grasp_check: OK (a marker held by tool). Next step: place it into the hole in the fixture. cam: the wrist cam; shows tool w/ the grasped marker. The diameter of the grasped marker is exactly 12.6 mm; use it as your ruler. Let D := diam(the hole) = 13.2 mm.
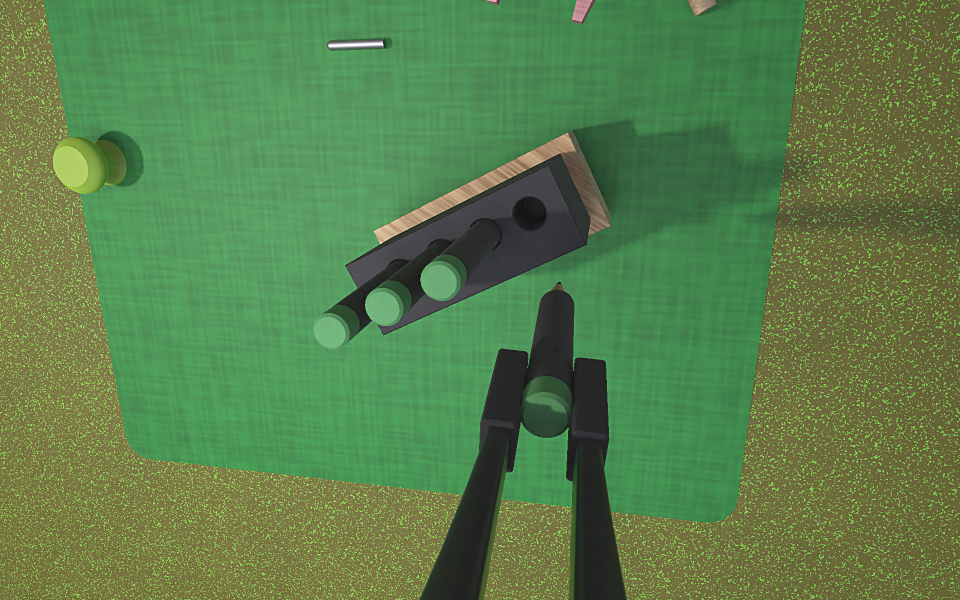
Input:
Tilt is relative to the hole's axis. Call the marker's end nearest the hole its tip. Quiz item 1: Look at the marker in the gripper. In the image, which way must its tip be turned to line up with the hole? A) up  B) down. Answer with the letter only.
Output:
B
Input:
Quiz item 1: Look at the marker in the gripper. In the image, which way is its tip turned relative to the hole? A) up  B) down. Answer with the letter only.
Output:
A
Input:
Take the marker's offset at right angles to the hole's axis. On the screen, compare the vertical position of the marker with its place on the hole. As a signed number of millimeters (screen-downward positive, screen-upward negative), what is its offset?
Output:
+26 mm
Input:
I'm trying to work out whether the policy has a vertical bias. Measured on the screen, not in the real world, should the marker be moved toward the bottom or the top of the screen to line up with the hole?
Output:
Top
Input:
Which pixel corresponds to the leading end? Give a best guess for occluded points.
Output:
(559, 283)
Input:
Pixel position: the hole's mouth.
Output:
(529, 213)
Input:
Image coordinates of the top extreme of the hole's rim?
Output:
(530, 197)
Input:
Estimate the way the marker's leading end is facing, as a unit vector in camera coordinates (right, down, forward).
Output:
[0.15, -0.33, 0.93]
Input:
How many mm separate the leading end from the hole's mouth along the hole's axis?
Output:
Unclear from nearly end-on: roughly 0 to 12 mm. A look from the side would help.
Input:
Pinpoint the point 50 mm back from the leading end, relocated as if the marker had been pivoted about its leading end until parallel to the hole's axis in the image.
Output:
(548, 323)
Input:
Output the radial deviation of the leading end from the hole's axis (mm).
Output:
30 mm
